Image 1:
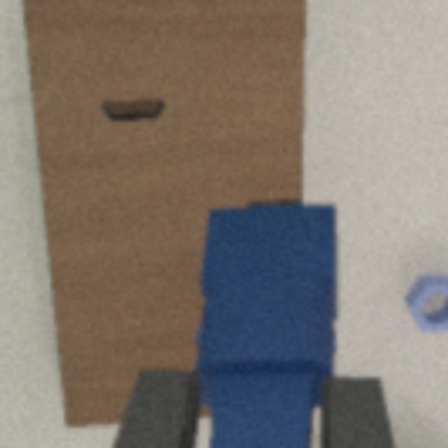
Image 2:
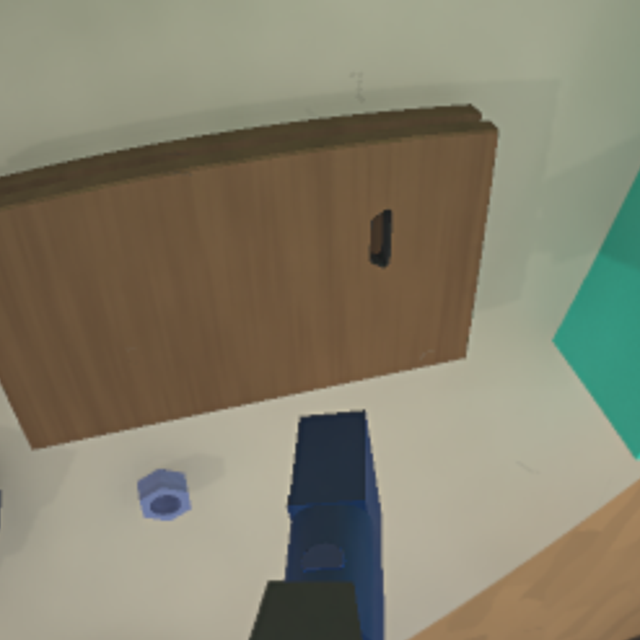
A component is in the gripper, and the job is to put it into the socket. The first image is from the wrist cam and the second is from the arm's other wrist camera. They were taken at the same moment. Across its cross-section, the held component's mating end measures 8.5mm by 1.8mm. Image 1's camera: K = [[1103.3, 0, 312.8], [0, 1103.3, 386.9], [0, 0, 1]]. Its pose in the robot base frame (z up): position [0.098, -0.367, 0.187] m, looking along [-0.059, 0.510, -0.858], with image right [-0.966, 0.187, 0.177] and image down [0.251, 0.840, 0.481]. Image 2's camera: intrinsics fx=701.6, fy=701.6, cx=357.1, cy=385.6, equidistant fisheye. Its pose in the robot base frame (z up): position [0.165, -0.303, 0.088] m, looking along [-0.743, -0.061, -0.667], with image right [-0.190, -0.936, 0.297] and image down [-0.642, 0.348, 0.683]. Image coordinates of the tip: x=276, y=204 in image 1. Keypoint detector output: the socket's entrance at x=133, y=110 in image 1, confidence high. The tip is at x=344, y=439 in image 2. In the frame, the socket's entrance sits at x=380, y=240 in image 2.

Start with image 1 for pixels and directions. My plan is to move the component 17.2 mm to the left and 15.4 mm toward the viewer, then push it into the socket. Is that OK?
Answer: Not yet. Swing the component's rear end 15° to the right and 15° toward the viewer, pivoting on its tip. Turn it 7° clockwise, as seen from its rear end. Then make that move, and slide it straight in.
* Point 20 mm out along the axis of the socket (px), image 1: x=138, y=147
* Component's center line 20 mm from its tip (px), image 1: x=270, y=291
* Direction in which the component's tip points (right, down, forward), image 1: [0.02, -0.73, 0.68]
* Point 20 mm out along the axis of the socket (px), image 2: x=433, y=328
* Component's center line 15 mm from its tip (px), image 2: x=340, y=516
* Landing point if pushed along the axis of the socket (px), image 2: x=313, y=360
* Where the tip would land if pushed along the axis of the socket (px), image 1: x=261, y=169
